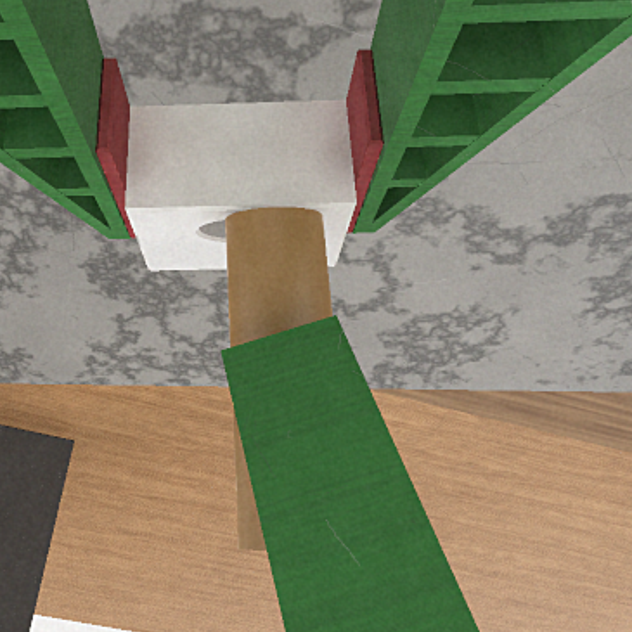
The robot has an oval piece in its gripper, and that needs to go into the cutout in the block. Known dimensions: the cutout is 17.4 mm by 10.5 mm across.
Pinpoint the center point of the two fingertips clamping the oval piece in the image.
(280, 348)

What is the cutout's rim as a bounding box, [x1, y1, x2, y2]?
[199, 219, 292, 241]

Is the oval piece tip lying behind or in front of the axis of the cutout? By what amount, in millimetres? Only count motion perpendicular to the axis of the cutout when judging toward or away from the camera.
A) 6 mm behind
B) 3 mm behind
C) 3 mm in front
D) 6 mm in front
D

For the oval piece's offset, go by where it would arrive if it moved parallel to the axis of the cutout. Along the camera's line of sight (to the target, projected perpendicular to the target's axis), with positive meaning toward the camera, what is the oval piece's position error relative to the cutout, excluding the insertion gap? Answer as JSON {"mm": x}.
{"mm": 6}

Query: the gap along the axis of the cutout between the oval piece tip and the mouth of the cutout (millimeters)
0 mm

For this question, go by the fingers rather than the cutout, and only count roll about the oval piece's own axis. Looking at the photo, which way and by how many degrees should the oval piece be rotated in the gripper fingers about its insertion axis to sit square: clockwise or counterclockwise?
counterclockwise, 6°

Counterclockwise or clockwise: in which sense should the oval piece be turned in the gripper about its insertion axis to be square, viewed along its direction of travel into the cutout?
Counterclockwise

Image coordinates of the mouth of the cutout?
(246, 231)

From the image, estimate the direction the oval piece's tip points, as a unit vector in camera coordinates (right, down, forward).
[-0.03, -0.92, 0.39]

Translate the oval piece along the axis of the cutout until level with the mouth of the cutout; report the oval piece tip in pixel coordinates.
(273, 216)

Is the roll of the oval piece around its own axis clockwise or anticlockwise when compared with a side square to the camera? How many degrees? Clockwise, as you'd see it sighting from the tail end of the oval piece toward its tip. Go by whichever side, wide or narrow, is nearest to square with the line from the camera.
clockwise, 6°

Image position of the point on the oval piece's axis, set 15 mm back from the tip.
(279, 301)

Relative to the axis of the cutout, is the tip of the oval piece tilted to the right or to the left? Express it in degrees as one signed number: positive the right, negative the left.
-1

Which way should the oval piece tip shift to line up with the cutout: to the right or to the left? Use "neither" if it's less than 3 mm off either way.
left

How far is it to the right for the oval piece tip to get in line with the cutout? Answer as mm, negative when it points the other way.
-5

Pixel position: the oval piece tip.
(273, 218)

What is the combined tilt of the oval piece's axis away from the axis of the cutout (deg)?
3°
